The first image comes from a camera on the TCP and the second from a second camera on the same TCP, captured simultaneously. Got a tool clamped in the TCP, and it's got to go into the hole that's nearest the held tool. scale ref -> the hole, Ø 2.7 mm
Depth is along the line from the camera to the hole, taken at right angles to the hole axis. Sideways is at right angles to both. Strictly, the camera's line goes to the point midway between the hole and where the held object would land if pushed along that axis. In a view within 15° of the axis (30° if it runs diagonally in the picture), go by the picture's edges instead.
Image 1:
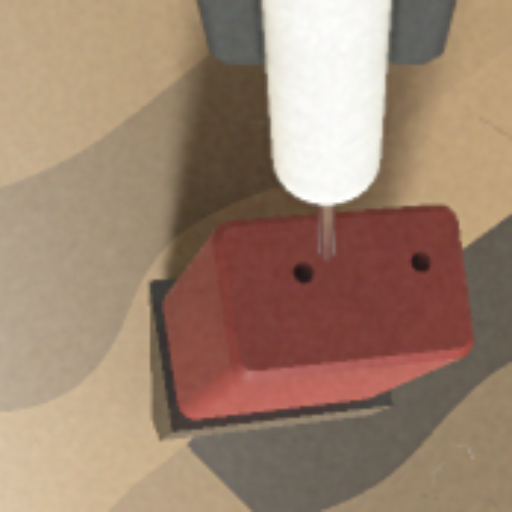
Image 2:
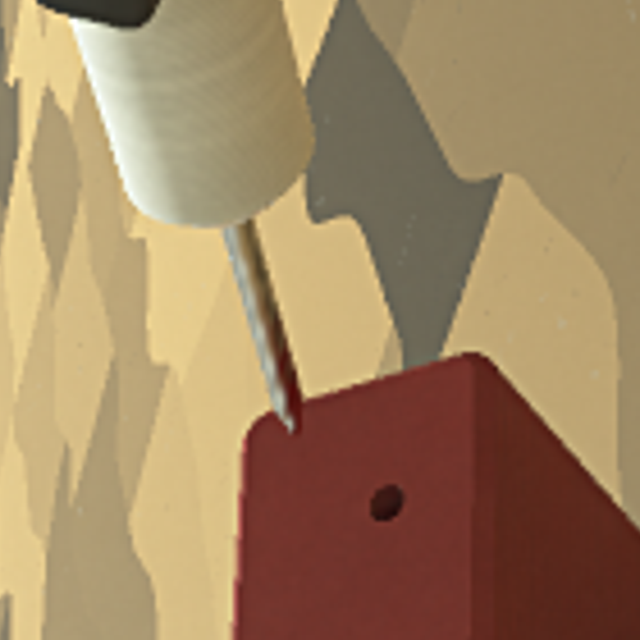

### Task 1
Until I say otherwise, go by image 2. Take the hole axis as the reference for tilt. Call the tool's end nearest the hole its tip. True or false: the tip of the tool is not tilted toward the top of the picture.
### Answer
True

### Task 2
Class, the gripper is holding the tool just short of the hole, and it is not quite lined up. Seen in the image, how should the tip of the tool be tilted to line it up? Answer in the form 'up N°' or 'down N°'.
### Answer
up 22°

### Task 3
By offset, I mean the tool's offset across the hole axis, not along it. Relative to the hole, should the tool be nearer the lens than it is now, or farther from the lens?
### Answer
Nearer

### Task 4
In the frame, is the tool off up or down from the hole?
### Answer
down

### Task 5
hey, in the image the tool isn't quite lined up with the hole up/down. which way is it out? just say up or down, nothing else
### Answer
down

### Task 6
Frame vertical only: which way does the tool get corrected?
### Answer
Toward the top
